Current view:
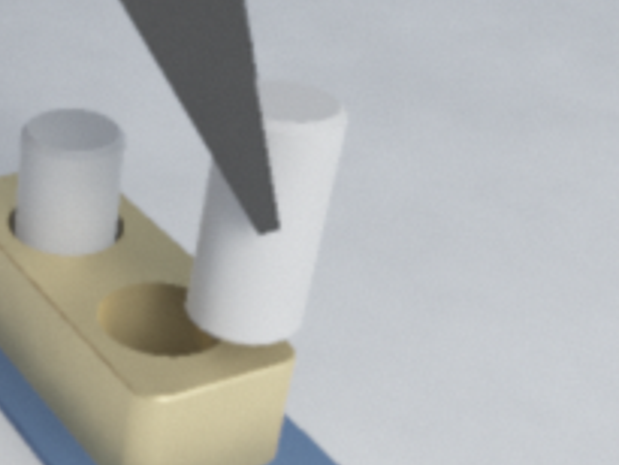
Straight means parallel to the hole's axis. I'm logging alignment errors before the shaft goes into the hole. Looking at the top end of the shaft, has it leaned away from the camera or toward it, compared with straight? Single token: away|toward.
away

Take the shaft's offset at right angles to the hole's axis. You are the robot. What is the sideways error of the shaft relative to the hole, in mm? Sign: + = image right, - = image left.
+17.2 mm
